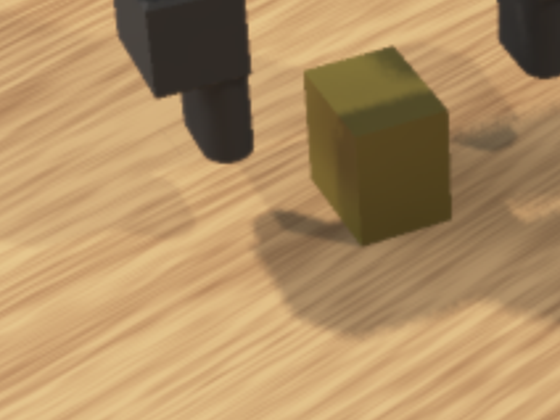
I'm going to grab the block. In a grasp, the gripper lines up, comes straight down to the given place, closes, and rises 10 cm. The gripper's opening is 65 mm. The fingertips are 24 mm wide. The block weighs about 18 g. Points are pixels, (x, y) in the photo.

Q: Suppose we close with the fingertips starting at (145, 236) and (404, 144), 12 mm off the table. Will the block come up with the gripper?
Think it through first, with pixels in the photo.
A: Way in: a finger hits the block at (390, 64).
Answer: No.
